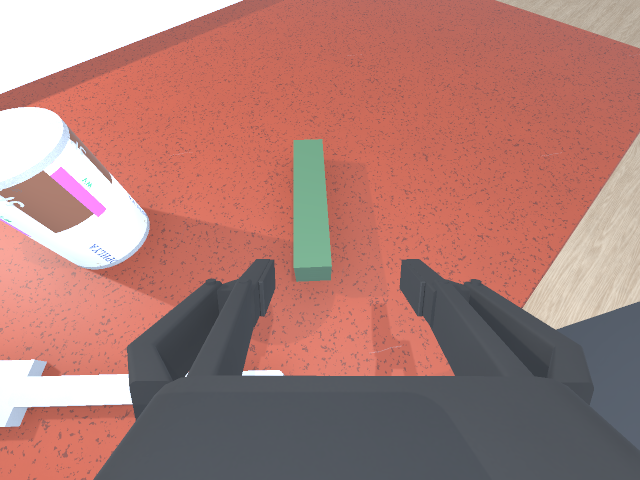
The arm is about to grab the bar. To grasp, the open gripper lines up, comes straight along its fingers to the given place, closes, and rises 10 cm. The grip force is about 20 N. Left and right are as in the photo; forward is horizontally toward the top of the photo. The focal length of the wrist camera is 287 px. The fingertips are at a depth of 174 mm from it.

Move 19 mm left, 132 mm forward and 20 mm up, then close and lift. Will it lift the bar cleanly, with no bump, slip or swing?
No

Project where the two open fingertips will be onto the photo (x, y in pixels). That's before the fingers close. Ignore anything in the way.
(261, 107) and (358, 107)
